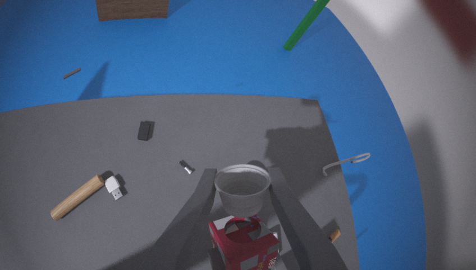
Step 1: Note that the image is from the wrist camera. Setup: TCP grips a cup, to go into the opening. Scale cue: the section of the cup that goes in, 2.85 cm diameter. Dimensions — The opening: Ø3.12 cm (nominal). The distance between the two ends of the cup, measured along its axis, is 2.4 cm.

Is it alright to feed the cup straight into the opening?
Yes. It's lined up and straight, so push it straight in.
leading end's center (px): [242, 204]
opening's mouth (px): [242, 228]
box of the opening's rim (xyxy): [224, 215, 261, 243]
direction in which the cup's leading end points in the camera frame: [0.03, 0.94, 0.35]
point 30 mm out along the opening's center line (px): [242, 203]
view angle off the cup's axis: 47 degrees
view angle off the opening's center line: 39 degrees
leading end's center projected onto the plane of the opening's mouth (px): [242, 228]
